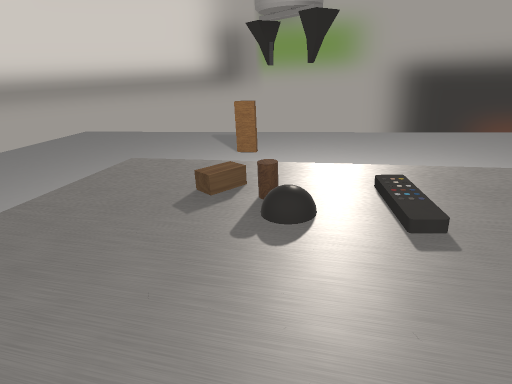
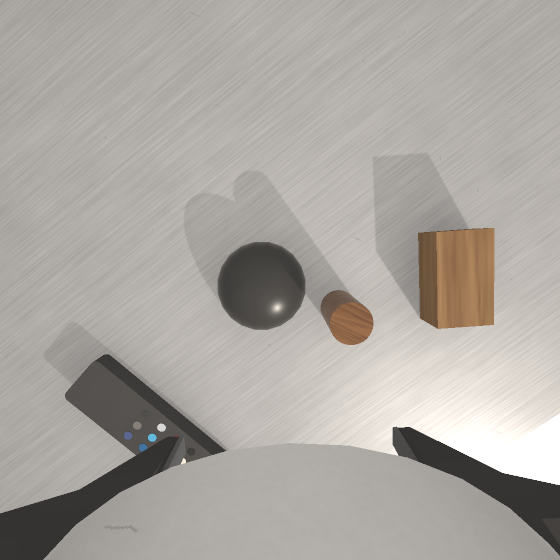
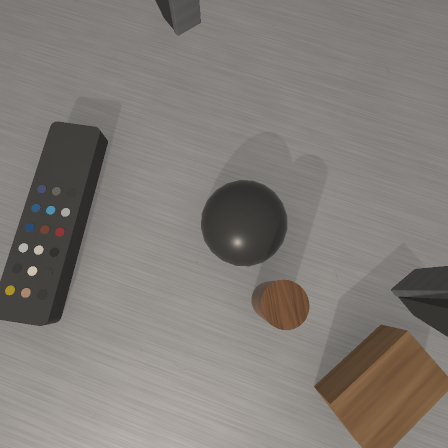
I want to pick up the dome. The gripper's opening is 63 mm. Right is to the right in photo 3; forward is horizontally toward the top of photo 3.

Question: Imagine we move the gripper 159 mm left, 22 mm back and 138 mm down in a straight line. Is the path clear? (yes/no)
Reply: yes
